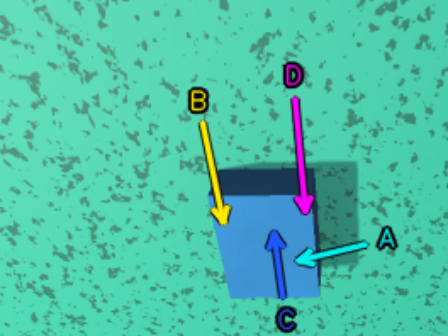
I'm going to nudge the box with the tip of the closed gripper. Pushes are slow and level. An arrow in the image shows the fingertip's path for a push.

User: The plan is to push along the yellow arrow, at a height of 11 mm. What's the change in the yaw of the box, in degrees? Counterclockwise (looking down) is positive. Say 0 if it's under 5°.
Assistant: 28
